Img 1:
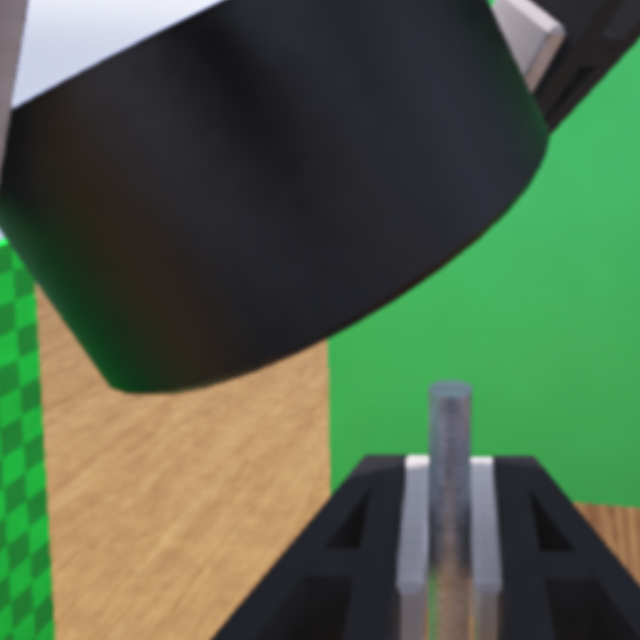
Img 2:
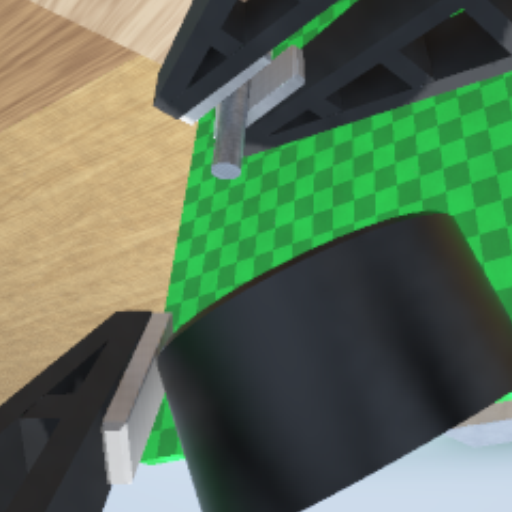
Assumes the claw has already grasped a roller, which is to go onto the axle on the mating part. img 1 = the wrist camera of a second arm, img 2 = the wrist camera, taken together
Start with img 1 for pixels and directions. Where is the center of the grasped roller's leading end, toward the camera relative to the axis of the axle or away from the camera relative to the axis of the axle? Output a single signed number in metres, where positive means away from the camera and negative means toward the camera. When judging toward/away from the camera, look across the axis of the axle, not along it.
-0.006
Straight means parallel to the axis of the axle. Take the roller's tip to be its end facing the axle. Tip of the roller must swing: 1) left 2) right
1
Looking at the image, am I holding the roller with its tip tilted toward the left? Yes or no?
No
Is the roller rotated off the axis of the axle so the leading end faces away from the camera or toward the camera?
away
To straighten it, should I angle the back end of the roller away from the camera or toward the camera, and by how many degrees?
Away from the camera, 8 degrees
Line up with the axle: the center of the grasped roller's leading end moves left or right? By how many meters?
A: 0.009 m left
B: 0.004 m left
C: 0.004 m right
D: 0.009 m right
D
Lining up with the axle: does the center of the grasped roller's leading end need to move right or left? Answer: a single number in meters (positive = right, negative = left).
0.009
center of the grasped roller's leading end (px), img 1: (333, 239)
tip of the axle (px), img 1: (450, 388)
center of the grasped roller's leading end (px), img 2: (311, 287)
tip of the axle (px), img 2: (226, 171)
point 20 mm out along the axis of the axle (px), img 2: (205, 330)
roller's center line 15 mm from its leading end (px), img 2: (370, 423)
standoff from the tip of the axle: 0.015 m
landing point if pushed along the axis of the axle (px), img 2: (313, 178)
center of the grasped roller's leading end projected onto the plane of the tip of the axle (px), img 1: (336, 422)
